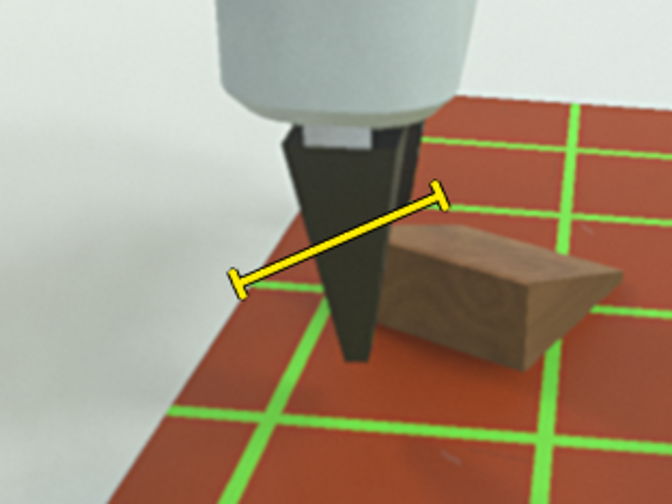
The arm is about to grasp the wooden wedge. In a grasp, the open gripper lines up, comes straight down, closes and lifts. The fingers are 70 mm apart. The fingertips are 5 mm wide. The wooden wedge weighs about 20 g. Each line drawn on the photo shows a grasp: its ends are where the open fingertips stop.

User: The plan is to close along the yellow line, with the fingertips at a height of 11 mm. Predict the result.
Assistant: The fingers miss it, and close on air.
